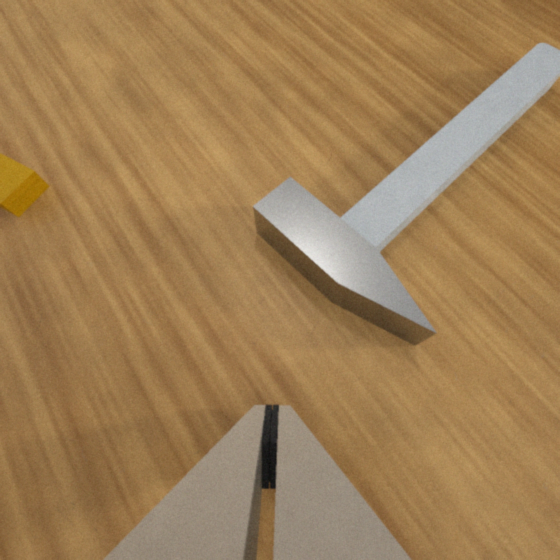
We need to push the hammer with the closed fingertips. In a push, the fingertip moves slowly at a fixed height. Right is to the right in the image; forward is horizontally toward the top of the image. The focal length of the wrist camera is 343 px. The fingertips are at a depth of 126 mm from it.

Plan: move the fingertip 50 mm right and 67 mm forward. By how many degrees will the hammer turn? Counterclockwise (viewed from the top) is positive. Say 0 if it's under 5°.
41
